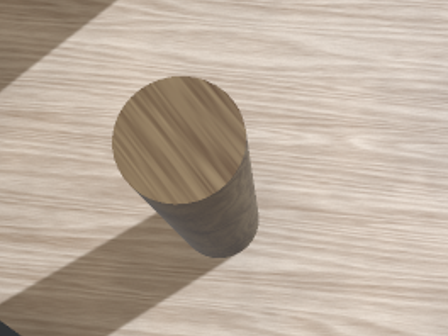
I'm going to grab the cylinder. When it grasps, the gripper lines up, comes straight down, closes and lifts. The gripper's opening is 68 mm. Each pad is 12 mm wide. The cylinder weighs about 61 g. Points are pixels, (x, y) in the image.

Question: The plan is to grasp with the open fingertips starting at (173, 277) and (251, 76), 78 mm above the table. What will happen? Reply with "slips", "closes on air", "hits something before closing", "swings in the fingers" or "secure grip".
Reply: secure grip
